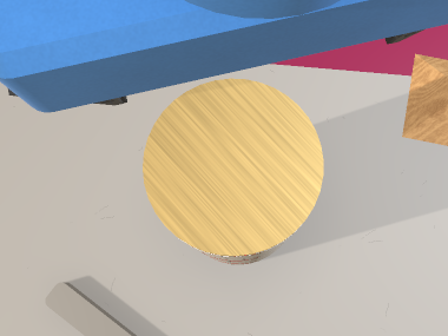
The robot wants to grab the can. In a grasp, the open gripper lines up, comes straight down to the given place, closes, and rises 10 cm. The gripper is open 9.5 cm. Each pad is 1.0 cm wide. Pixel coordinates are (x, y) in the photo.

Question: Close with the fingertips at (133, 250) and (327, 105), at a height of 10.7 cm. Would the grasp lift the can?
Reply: Yes.
